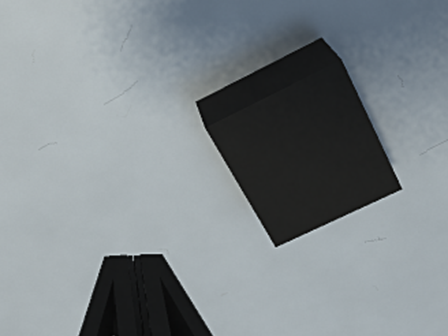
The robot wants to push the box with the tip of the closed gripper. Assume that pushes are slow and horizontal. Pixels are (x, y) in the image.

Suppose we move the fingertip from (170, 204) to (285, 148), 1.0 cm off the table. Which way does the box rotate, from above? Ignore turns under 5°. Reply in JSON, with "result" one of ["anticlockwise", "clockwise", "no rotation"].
{"result": "no rotation"}
